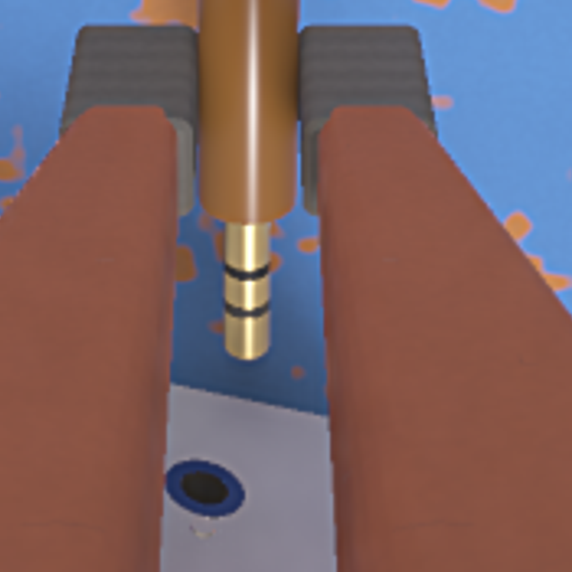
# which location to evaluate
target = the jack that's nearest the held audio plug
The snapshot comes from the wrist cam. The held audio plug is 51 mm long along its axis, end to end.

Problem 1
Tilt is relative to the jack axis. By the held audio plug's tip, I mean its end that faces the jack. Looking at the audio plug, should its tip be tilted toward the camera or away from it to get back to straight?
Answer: toward
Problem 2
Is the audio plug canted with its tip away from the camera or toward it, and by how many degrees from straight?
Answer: Tip away from the camera, 3°
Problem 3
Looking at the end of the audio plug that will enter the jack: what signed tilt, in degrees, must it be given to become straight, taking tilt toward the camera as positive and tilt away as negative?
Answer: 3°
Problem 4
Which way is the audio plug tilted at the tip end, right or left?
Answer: Right
